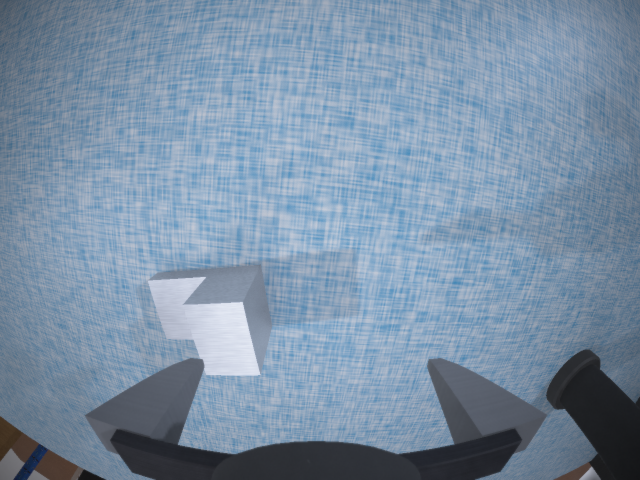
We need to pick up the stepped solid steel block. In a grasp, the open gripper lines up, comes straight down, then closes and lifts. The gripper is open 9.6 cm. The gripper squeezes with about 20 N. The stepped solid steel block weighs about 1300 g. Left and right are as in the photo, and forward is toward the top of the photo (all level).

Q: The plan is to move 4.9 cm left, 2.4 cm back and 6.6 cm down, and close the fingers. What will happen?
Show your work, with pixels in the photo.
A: Open fingertips: [175, 324] and [314, 331]
Their height above the table: 4.3 cm
Way in: clear.
The fingers overlap it by 1.7 cm from their tips.
Width at the pads: 3.8 cm
Once gripped, the pads press on it head-on.
Weight: about 1300 g
Center of mass: [219, 314], 1.3 cm horizontally from the middle of where it's gripped
The pads can hold that.
Answer: It's held firmly, and lifts cleanly.

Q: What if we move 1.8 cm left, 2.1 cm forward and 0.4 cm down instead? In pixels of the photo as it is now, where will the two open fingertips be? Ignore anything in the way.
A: [159, 313] and [391, 319]

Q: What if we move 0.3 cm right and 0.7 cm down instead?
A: [215, 353] and [429, 352]

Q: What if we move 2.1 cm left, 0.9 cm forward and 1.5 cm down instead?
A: [171, 323] and [377, 329]

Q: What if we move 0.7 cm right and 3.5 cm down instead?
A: [236, 322] and [418, 320]
